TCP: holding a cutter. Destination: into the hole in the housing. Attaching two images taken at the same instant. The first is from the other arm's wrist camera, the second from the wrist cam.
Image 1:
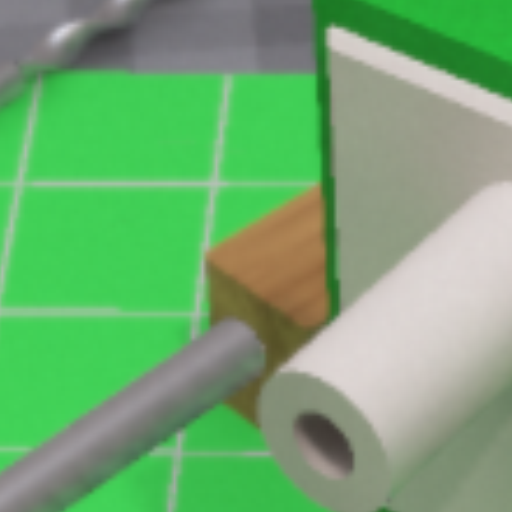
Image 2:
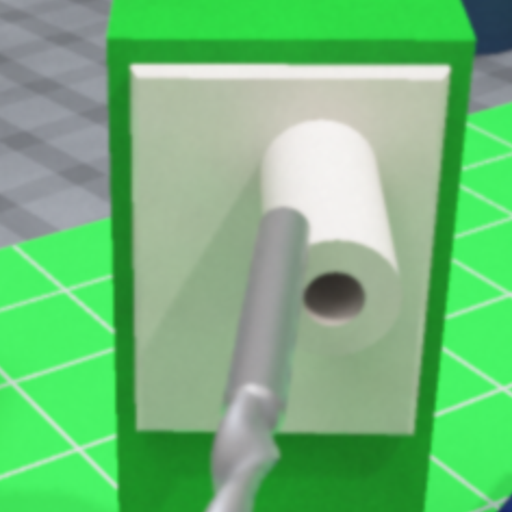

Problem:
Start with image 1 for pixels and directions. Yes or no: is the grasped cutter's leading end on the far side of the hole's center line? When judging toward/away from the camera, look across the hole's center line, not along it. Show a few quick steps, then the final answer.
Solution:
Image 1: leading end at [245, 344], hole at [323, 445]
Image 2: leading end at [285, 228], hole at [334, 298]
Let g be the gap along the axis, d the offset away from image 1's camera, and s the offset downward in image 1
s ≈ -9.1 mm
In image 1 it looks -0.4 mm out along the axis: 0.81 g + 0.58 d + 0.01 s = -0.4
In image 2 it looks -3.5 mm across the axis (right is positive): -0.73 d + 0.68 s = -3.5
Solving: g = 2.3 mm, d = -3.7 mm
Answer: No

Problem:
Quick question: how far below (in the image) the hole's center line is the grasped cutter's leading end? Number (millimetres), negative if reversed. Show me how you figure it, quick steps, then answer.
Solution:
Leading end at [245, 344], hole at [323, 445]
Gap along the axis ≈ 2.3 mm
Pushed straight in, it lands at [265, 327]
Its miss has a component of 126.6 px toward the top of the picture
Scale that way ≈ 13.96 px/mm
Offset = 126.6 / 13.96 = 9.1 mm
Answer: -9.1

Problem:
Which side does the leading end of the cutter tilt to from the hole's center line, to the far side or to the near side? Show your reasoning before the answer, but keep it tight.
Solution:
If it were straight, the cutter would be seen about 54° from end-on
It's seen about 58° from end-on
Its back end leans 58 - 54 = 4° to the far side, so its leading end points to the near side
Answer: Near side

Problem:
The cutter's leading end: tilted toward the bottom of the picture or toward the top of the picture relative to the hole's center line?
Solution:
Down
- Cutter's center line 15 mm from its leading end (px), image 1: [95, 448]
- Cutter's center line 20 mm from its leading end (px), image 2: [265, 342]
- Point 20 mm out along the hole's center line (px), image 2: [349, 421]
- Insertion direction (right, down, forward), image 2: [0.04, -0.53, 0.85]
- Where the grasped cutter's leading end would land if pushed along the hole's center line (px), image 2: [284, 216]

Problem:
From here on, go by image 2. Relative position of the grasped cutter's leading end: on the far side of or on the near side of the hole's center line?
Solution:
Near side
